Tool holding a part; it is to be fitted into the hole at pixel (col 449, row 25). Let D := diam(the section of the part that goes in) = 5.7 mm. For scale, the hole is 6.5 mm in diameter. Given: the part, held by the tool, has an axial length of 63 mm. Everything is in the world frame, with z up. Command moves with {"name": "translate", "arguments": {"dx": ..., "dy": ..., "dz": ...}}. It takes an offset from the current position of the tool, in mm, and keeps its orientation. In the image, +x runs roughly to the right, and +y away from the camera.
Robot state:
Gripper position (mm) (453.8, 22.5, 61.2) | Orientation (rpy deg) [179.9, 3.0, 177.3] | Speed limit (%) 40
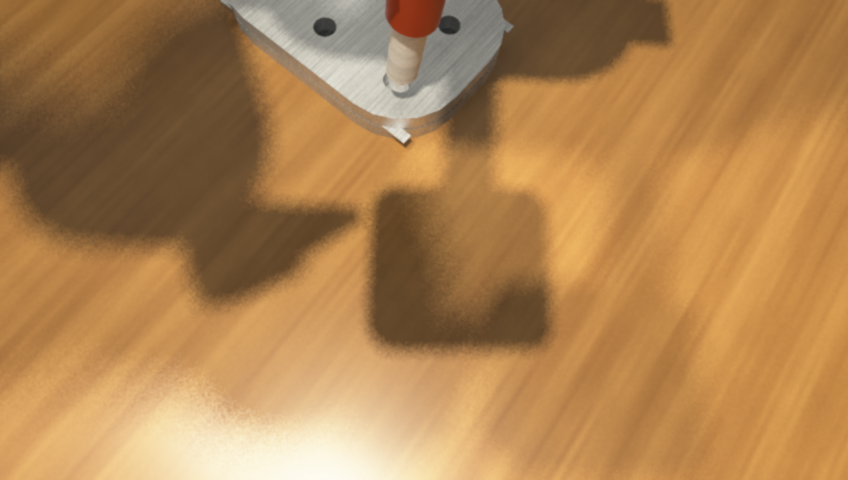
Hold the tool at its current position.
{"name": "translate", "arguments": {"dx": 0.0, "dy": 0.0, "dz": 0.0}}
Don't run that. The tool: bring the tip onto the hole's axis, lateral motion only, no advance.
{"name": "translate", "arguments": {"dx": 14.2, "dy": 22.5, "dz": 0.0}}
